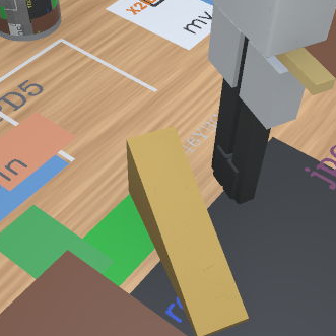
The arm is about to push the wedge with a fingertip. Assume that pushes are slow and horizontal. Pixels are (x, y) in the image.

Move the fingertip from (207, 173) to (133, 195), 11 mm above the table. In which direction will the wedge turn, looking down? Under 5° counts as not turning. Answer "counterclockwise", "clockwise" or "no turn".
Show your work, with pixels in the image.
In the image, it goes mostly left.
The center of mass is at (174, 214). Projected to the push's height, it's at (173, 218).
The push's line passes above the center of mass.
Pushing left, above the center of mass, turns it counterclockwise.
Answer: counterclockwise
